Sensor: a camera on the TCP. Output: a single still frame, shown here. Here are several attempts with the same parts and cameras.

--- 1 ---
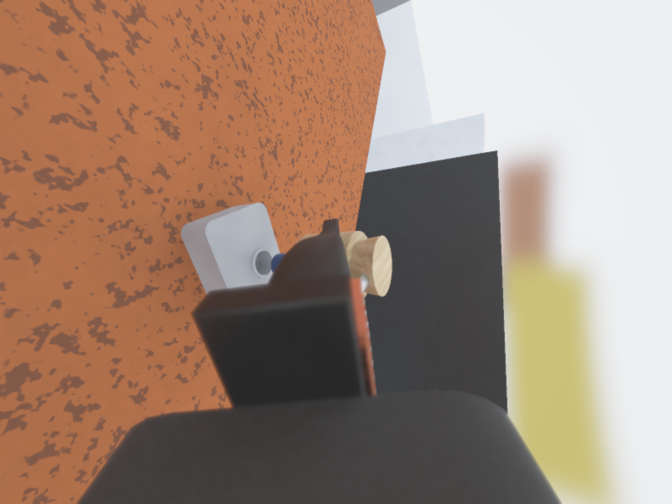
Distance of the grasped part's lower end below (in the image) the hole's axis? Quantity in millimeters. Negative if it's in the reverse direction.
1
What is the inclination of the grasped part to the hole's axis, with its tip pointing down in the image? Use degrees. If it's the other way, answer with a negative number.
0.0
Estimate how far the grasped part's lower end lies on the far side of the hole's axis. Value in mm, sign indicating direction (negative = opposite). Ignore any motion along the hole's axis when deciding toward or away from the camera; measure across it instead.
-6
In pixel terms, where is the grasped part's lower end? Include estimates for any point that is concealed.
(278, 265)

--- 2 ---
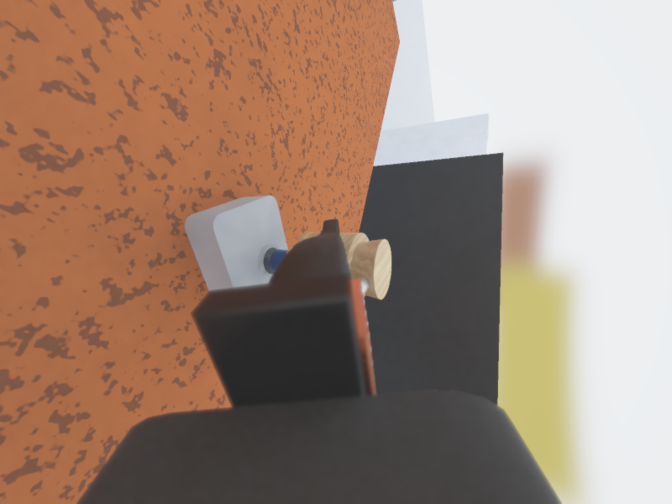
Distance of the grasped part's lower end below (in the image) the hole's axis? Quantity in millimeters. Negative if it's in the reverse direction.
0
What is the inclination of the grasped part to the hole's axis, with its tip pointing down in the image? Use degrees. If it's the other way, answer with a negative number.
0.0
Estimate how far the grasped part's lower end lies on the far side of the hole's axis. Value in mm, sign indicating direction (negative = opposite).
0
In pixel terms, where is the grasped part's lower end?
(277, 261)

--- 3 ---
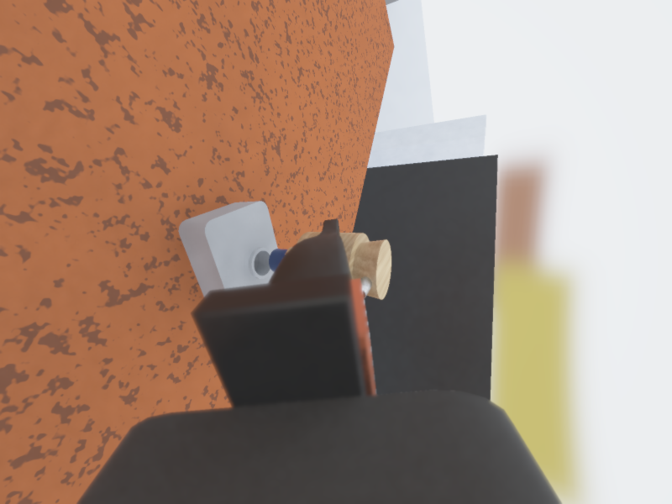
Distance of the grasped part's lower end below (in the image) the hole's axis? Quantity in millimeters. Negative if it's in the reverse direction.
-2
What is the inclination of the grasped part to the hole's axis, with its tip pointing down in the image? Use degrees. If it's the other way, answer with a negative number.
-0.4
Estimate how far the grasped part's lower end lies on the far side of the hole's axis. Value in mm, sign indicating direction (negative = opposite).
-6
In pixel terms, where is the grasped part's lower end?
(275, 260)
